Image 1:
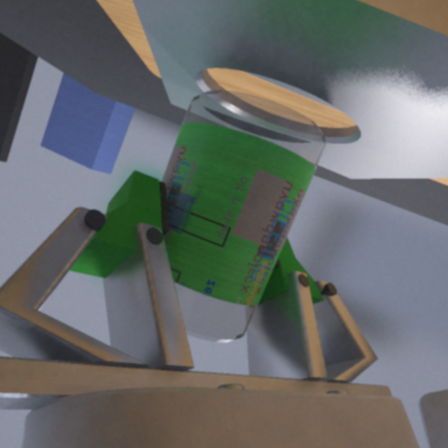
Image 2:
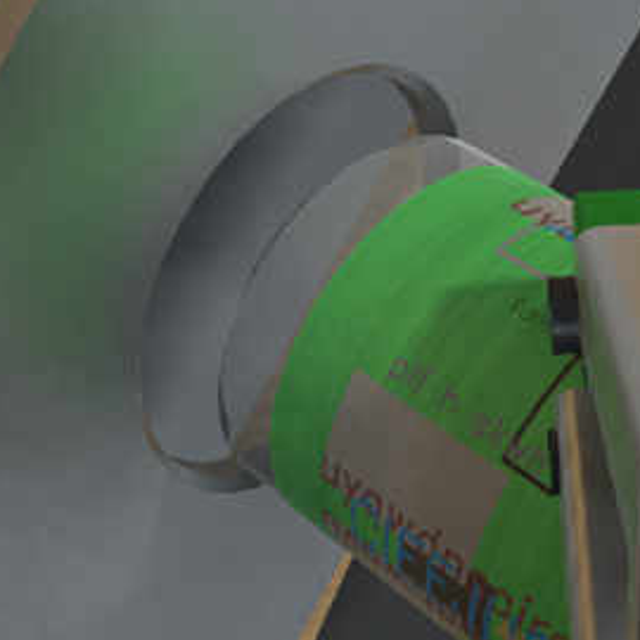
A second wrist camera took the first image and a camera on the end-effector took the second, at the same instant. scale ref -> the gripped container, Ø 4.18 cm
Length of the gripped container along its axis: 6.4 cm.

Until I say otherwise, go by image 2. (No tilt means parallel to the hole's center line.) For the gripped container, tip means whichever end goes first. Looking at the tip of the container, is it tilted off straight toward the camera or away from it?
Away

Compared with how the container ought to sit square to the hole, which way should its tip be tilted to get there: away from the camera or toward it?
Toward it

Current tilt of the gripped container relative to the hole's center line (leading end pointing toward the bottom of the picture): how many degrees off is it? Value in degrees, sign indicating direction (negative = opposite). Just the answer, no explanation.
-3.8

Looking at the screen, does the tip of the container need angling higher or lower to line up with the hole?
Lower

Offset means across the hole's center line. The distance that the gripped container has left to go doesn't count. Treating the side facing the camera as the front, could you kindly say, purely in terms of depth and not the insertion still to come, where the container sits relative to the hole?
Behind it
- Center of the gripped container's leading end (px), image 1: (257, 119)
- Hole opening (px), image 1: (272, 110)
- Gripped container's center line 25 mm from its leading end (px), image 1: (226, 197)
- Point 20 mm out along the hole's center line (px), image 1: (243, 173)
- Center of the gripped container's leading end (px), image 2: (357, 307)
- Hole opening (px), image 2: (316, 288)
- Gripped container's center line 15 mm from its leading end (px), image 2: (460, 376)
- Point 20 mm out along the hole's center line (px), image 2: (465, 371)
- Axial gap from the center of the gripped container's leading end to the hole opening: 3.9 mm
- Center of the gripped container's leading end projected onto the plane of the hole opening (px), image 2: (330, 292)
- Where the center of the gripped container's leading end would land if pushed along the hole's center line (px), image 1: (263, 106)

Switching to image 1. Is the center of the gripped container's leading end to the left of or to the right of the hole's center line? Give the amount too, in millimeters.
2.9 mm left
